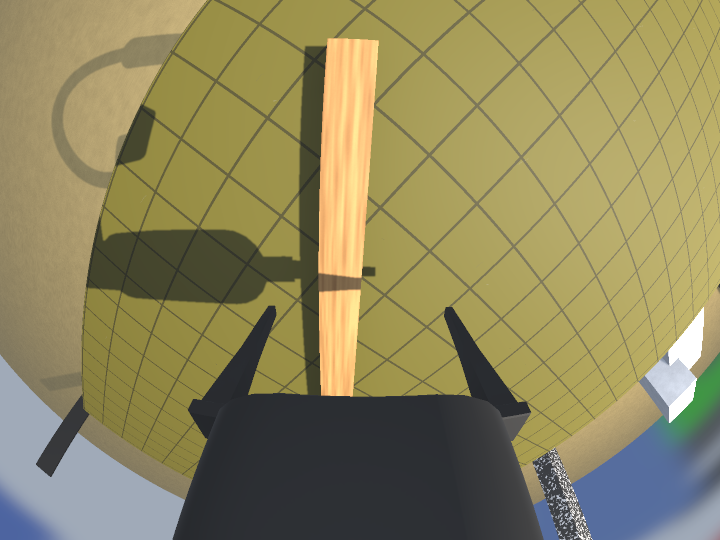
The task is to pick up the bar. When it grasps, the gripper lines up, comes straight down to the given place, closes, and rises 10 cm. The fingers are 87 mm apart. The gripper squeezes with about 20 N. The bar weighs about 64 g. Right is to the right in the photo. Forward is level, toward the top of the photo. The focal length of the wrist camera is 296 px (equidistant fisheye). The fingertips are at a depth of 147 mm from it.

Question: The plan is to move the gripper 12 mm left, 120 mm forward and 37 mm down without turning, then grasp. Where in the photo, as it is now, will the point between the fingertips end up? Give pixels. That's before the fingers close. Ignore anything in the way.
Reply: (337, 68)

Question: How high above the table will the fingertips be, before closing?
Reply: 6 mm

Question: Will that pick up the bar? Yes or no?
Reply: Yes
